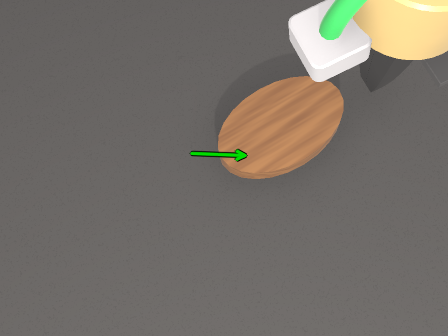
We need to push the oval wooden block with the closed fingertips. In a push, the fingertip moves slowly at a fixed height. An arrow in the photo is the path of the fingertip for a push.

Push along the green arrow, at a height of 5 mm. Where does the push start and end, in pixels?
From (191, 153) to (245, 155)

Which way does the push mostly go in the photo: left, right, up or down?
right

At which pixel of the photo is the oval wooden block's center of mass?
(281, 126)

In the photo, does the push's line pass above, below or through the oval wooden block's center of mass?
Below it

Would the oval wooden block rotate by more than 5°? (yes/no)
yes
